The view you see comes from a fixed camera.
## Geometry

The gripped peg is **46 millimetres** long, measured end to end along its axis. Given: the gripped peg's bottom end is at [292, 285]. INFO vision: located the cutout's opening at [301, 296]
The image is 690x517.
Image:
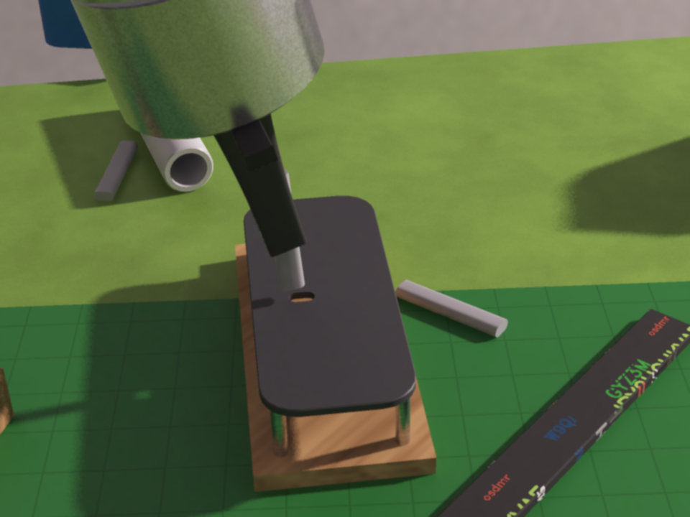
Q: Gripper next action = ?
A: Tilt the gripped peg's top 4° right and 2° towards the camera, pivoting on its lower end. Roll it 10° clockwise, as seen from its top. Shift the gripped peg 3.1 mm right. Then slide it straight in.
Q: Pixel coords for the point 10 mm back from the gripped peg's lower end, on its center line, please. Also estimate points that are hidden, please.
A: [288, 262]
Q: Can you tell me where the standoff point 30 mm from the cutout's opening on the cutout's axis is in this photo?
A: [297, 227]
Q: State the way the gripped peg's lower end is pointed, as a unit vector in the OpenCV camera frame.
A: [0.10, 0.83, 0.54]
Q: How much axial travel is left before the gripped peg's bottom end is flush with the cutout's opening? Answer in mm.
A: 5.0 mm
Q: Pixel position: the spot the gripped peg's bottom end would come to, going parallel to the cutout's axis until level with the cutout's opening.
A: [292, 297]
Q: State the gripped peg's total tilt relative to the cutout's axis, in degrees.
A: 5
